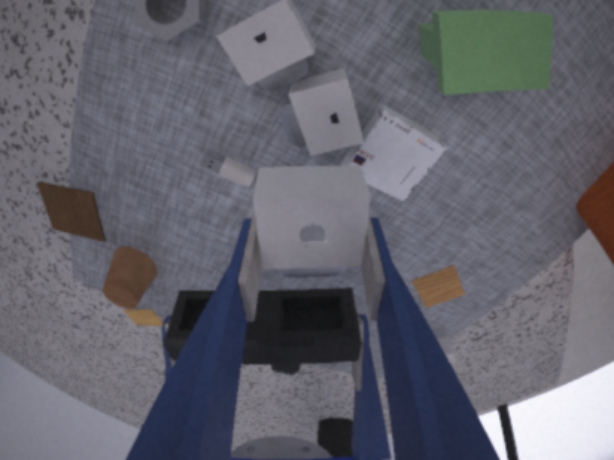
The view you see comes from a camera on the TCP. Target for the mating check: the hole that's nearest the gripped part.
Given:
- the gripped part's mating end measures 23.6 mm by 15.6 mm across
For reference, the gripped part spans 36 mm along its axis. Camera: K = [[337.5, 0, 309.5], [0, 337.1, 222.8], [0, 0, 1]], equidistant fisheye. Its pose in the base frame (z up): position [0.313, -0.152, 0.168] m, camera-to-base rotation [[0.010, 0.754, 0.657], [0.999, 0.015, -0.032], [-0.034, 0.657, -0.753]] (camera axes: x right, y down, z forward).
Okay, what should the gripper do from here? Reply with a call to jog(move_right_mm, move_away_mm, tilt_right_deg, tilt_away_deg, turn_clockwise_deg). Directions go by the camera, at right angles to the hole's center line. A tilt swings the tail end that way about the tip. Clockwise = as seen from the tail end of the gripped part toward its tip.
jog(0.4, 0.1, 0, 0, 0)

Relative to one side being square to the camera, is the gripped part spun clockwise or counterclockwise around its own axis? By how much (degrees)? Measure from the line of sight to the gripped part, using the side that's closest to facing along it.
Counterclockwise, 2 degrees

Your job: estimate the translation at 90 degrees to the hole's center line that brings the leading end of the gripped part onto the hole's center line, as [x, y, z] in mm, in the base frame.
[0.0, 0.3, -0.2]

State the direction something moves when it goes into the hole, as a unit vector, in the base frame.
[1.00, 0.00, 0.09]

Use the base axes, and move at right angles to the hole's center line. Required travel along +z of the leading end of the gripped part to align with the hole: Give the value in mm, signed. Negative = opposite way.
-0.2

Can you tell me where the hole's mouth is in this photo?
[312, 312]

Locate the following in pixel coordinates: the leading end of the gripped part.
[311, 266]

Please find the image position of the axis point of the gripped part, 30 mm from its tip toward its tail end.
[310, 196]

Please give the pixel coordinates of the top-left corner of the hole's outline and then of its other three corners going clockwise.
[282, 297], [340, 295], [345, 328], [281, 330]

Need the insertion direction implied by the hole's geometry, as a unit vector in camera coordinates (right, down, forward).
[0.01, 0.81, 0.59]

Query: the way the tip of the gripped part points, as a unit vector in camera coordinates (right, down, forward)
[0.01, 0.81, 0.59]

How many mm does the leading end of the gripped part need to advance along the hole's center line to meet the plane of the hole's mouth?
27.7 mm

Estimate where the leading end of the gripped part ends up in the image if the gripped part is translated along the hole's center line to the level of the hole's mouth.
[311, 313]
